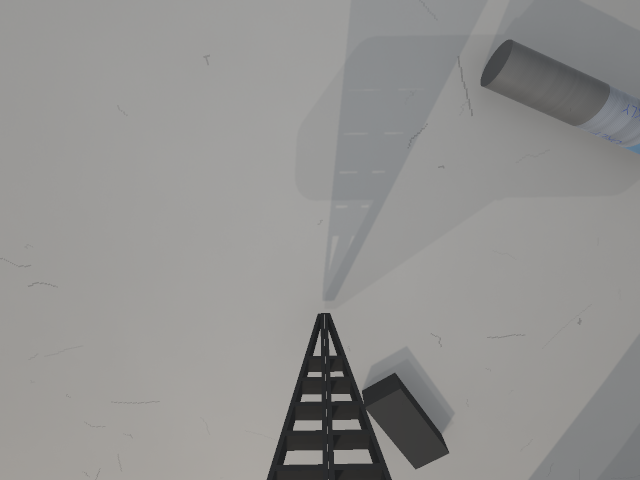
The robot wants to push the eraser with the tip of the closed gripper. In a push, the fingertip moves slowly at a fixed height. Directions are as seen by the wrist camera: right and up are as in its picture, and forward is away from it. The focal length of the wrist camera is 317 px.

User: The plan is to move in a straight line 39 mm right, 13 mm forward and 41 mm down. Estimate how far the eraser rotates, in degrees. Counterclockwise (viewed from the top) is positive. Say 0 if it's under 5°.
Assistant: -9
